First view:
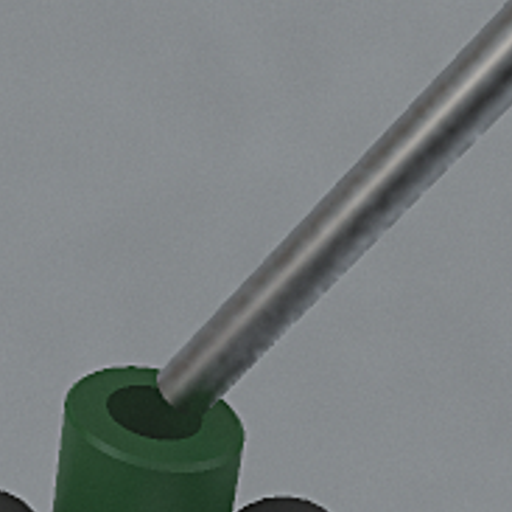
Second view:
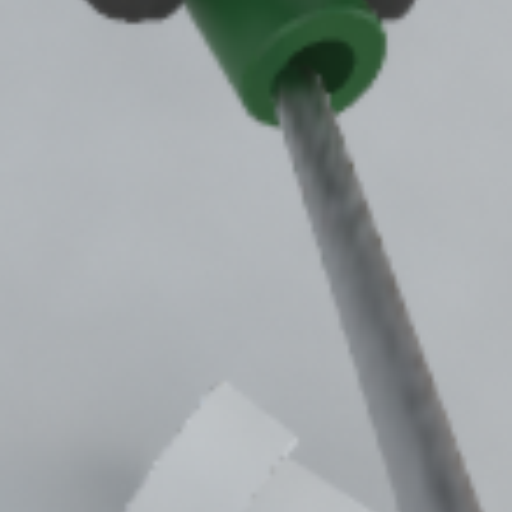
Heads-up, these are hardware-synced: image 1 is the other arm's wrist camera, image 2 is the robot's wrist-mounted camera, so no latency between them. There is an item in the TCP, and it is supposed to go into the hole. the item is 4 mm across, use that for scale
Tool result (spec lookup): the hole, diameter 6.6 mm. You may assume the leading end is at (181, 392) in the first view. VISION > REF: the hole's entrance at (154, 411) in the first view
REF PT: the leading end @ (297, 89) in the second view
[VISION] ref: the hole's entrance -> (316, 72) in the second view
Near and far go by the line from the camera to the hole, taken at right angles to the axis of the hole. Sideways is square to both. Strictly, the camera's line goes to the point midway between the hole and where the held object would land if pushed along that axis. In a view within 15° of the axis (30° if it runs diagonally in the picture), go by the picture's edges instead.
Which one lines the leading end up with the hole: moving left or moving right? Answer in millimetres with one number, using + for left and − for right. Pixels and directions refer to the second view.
-2.0

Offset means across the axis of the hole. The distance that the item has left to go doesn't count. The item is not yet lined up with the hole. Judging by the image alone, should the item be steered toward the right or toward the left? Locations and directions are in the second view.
Toward the right

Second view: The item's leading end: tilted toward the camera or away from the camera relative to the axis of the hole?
away

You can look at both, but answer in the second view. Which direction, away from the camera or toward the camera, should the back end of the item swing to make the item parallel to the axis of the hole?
away

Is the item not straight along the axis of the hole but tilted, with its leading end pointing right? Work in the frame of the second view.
yes

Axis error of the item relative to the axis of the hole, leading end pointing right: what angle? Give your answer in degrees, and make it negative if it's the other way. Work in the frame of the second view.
5.2
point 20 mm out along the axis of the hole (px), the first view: (190, 146)
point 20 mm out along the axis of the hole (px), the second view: (441, 265)
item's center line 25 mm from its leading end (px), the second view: (348, 240)
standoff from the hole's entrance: 1.1 mm
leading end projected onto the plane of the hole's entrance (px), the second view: (290, 79)
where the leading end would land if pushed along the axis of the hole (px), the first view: (179, 406)

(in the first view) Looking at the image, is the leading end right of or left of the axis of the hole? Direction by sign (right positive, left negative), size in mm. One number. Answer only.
1.7

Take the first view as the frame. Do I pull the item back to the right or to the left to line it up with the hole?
left
